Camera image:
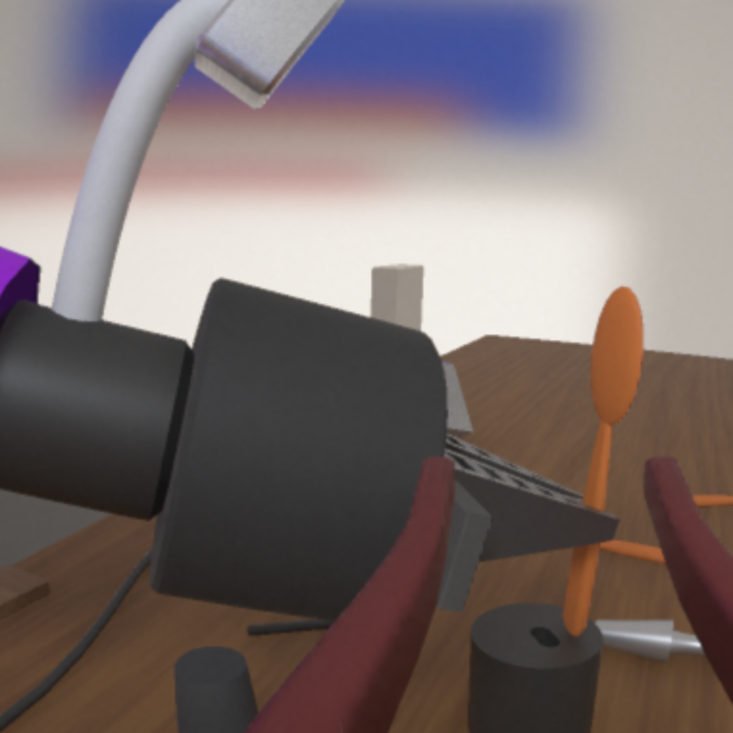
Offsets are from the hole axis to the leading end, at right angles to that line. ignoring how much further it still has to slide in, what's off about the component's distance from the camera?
it's too far
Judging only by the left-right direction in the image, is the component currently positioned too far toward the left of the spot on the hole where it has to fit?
No
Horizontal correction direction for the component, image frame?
left
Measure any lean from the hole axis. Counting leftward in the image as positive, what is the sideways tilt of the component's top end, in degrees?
-3.3°
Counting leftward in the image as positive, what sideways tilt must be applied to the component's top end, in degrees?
3.3°
